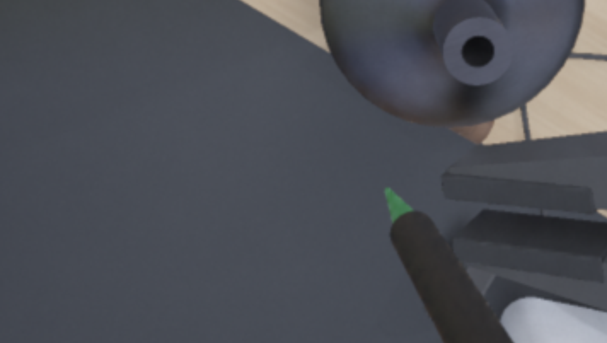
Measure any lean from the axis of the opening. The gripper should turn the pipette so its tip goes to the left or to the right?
So the tip goes to the right.

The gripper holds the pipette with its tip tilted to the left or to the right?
The tip is tilted to the left.

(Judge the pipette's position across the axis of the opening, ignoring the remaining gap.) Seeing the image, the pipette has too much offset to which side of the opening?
The left

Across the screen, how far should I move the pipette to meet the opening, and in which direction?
21.9 mm to the right

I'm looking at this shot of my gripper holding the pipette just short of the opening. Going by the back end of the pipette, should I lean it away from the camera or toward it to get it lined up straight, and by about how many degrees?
Away from the camera, 1.8°

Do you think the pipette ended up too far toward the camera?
No

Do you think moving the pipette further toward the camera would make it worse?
No
